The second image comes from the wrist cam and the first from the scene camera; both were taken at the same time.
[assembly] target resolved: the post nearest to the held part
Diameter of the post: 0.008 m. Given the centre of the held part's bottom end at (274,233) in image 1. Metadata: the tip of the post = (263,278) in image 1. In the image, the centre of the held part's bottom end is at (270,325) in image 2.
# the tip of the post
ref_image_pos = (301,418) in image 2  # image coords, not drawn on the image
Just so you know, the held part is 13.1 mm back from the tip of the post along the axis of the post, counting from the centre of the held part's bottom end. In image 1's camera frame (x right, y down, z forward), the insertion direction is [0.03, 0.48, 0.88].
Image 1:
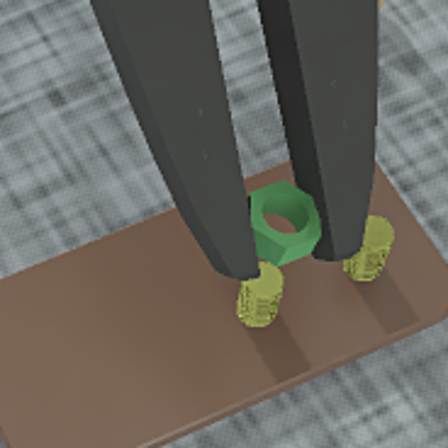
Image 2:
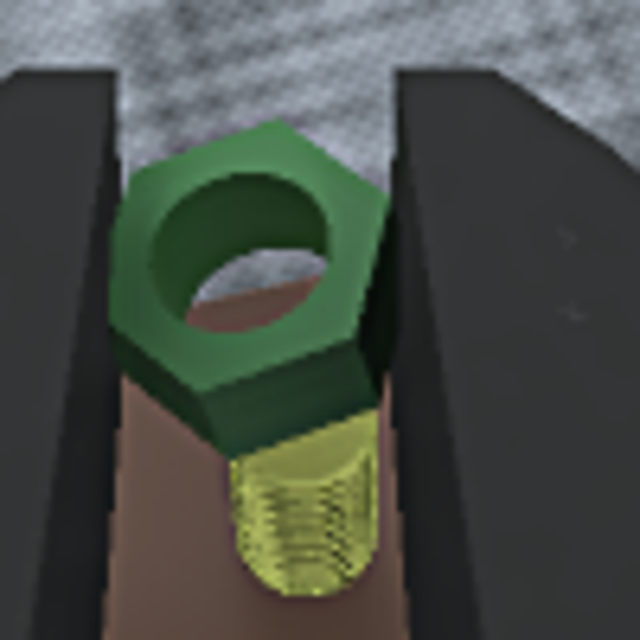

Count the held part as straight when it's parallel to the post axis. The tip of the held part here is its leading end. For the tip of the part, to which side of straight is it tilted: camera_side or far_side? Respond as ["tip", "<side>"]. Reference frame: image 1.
["tip", "camera_side"]
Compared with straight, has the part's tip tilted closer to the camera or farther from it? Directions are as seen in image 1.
Closer to the camera.
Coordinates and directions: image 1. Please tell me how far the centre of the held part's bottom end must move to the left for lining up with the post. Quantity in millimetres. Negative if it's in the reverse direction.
0
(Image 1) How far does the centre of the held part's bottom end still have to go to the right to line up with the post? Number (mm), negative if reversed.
0
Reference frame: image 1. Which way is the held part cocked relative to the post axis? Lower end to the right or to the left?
left
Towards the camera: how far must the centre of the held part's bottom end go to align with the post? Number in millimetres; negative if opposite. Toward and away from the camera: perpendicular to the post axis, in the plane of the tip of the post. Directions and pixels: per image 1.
+2
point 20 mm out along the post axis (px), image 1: (275,225)
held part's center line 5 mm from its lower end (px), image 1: (282,219)
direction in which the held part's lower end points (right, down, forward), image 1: [-0.15, 0.50, 0.85]
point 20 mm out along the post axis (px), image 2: (290,209)
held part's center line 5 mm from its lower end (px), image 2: (247,271)
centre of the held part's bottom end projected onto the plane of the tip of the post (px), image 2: (279,456)
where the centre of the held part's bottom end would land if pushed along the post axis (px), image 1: (266,268)
